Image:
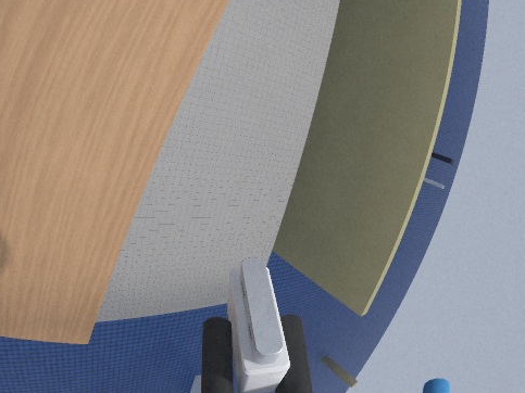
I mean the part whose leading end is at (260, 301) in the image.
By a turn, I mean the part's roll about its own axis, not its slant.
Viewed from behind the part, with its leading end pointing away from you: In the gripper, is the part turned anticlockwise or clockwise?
clockwise

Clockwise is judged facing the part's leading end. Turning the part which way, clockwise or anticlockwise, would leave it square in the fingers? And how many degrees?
5 deg clockwise

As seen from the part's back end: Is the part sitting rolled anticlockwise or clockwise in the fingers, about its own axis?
clockwise

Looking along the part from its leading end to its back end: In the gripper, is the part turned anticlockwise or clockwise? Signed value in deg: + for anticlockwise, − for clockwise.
5
